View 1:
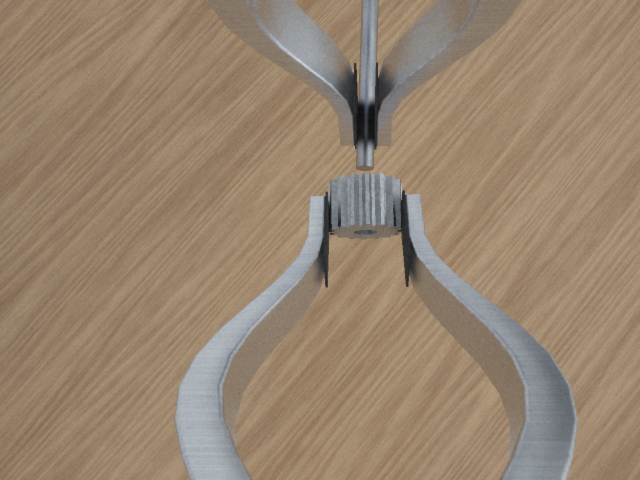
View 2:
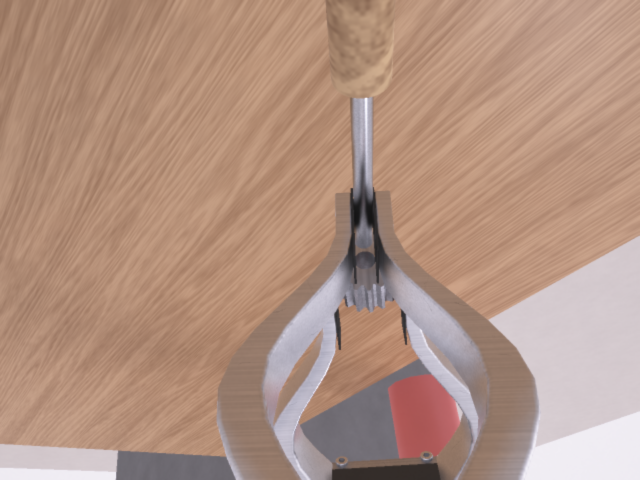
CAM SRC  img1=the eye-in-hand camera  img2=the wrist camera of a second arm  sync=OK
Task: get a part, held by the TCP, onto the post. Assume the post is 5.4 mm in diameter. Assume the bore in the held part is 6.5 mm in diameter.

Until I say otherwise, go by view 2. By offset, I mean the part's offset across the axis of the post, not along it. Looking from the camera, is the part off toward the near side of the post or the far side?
Near side
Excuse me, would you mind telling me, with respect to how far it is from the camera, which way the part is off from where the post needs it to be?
Too near the camera
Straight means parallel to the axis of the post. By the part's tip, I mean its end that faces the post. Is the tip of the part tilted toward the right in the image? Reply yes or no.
no
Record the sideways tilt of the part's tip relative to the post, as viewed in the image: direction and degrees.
Left, 3°
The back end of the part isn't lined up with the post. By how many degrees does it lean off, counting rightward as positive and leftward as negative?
+3°
